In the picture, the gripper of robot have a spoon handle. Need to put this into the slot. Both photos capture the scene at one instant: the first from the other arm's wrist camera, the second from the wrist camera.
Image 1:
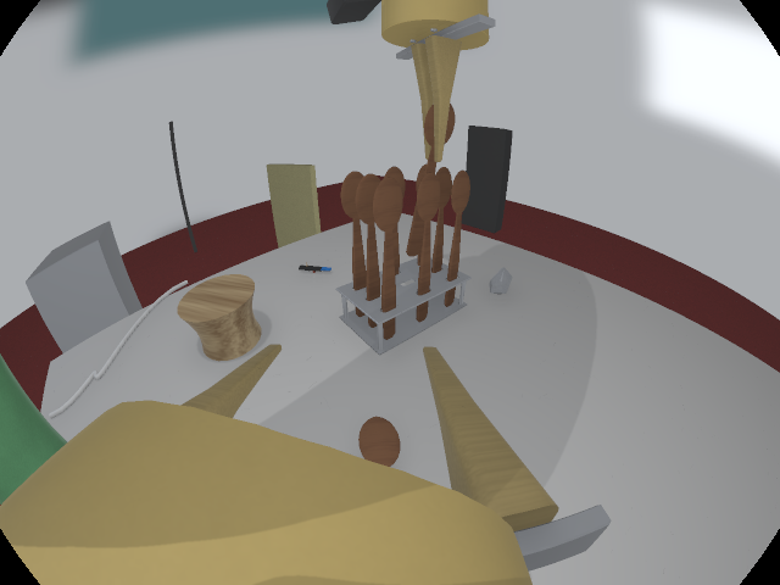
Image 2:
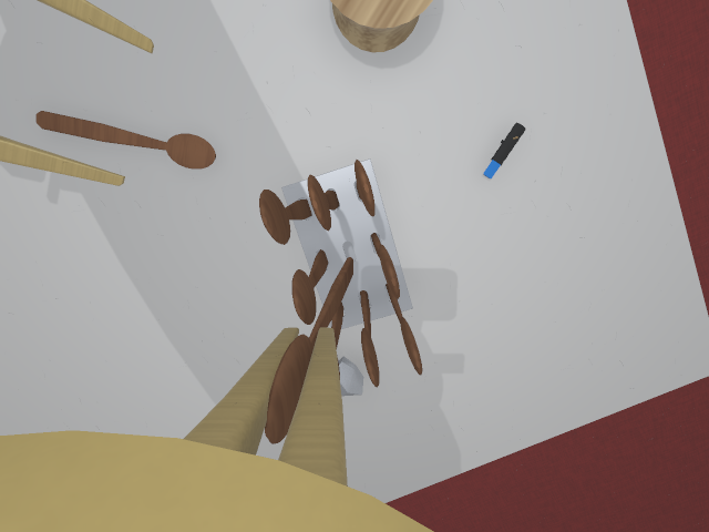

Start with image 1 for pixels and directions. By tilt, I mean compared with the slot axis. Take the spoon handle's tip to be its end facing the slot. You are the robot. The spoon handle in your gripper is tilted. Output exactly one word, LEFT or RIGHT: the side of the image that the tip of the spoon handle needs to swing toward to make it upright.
RIGHT
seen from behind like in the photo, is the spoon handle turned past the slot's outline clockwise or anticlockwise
clockwise
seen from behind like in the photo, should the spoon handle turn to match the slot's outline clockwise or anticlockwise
anticlockwise
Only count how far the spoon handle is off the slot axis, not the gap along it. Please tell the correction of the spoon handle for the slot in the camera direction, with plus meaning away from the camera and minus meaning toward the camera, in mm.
-3.2 mm
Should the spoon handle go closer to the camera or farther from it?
Closer
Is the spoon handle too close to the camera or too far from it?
Too far
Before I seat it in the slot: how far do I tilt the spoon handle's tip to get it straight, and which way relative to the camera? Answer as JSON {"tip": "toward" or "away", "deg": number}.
{"tip": "toward", "deg": 5}
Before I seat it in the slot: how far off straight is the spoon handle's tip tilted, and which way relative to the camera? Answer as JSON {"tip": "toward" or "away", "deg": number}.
{"tip": "away", "deg": 5}
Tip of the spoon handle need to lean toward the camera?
Yes
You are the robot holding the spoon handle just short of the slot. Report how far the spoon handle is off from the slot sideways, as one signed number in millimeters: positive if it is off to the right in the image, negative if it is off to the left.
+3.2 mm
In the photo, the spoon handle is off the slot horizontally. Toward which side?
The right side
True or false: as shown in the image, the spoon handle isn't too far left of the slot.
True
